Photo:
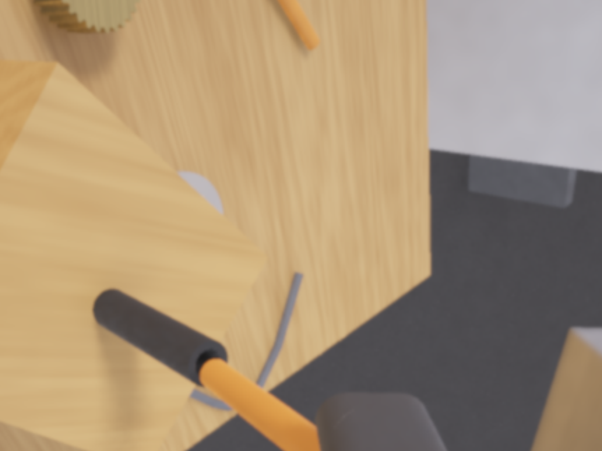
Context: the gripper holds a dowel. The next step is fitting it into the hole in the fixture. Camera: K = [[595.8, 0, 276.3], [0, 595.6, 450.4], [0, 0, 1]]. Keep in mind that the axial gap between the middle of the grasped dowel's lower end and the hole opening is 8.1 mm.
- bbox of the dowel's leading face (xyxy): [200, 359, 227, 388]
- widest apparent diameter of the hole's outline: 30 px
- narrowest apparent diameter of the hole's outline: 23 px
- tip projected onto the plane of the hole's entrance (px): [193, 361]
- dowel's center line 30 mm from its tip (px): [288, 430]
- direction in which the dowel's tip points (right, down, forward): [-0.53, -0.44, 0.72]

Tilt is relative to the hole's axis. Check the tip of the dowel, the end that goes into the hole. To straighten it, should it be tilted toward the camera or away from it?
Toward the camera

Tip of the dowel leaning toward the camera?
No
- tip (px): [214, 373]
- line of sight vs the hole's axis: 42°

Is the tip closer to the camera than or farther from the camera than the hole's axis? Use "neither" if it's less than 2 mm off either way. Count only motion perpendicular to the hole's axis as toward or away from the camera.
closer

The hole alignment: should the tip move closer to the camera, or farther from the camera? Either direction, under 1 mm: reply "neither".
farther
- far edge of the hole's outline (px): [218, 369]
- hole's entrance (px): [208, 364]

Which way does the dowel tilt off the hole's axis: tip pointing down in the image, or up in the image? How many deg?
up, 4°

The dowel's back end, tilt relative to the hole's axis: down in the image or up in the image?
down
